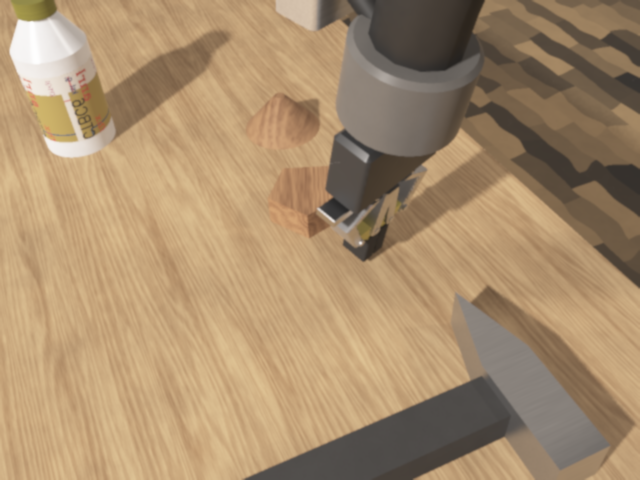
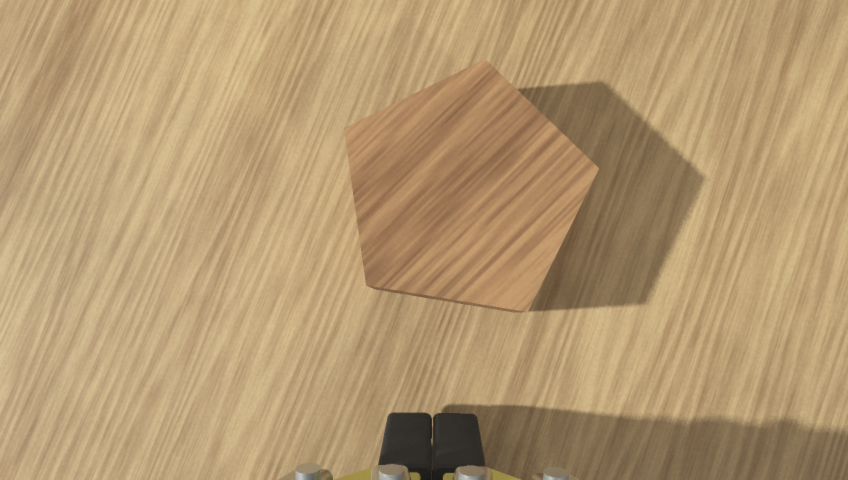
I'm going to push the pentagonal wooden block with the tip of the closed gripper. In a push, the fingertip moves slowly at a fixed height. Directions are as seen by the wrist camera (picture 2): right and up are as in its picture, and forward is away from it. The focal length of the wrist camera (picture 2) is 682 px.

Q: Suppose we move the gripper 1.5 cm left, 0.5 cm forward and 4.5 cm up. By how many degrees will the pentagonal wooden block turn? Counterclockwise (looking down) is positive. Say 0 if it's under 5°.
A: -25

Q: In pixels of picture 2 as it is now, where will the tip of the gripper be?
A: [370, 260]

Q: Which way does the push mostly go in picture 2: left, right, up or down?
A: up

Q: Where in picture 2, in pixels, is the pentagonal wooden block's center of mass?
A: [462, 198]
